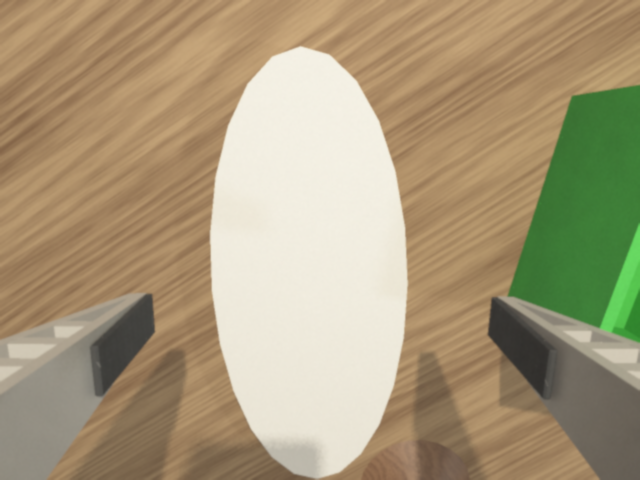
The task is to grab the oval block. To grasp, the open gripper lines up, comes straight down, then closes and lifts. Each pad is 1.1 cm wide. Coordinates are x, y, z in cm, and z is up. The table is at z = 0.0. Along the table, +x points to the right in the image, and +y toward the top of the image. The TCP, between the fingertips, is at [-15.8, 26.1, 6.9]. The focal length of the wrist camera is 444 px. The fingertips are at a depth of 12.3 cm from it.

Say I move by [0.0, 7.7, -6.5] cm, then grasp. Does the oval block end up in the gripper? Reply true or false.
false

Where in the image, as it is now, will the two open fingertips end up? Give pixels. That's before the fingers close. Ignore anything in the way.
[197, 57] and [440, 61]

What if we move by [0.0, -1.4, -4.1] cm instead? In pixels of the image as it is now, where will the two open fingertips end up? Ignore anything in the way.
[196, 306] and [444, 308]

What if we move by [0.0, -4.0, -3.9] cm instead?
[199, 371] and [441, 372]
